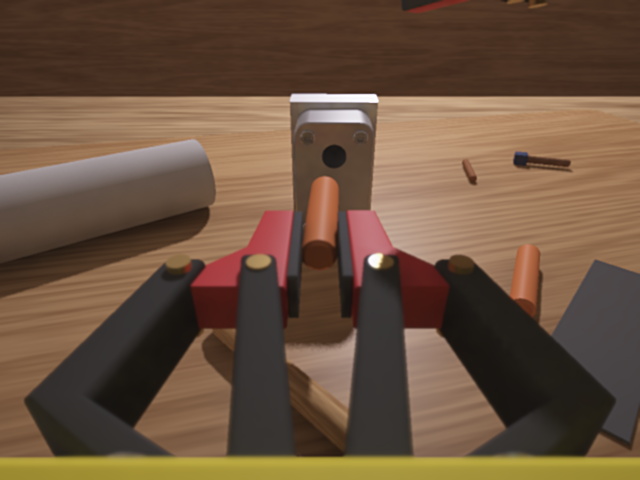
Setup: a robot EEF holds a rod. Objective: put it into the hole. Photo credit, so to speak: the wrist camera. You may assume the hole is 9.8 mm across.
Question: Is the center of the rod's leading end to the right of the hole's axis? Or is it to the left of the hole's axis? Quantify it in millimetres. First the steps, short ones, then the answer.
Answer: Leading end at (324,188), hole at (334,156)
Gap along the axis ≈ 36.9 mm
Pushed straight in, it lands at (325,149)
Its miss has a component of 8.4 px left
Scale that way ≈ 2.57 px/mm
Offset = 8.4 / 2.57 = 3.3 mm
Final answer: Left, 3.3 mm
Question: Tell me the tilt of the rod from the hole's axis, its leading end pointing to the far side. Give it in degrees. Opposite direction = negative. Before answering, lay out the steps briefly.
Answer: Leading end at (324,188)
30 mm back along its center line: (320,236)
If it were straight, that would be at (323,236)
The difference has a component of 0.8 px to the near side
At about 3.43 px/mm, that's 0.8 / 3.43 = 0.2 mm
Its back end leans asin(0.2 / 30) = 0° that way
Final answer: 0
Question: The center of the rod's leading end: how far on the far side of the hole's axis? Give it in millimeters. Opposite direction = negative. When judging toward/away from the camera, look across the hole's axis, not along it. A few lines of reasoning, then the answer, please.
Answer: Leading end at (324,188), hole at (334,156)
Gap along the axis ≈ 36.9 mm
Pushed straight in, it lands at (325,149)
Its miss has a component of 7.4 px to the near side
Scale that way ≈ 2.47 px/mm
Offset = 7.4 / 2.47 = 3.0 mm
Final answer: -3.0
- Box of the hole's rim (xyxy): [321, 144, 346, 168]
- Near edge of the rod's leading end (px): (324,178)
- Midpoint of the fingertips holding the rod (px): (319,229)
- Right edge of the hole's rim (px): (346,156)
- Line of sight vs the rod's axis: 24°
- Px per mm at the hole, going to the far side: 2.5
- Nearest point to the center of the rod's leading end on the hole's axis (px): (335,196)
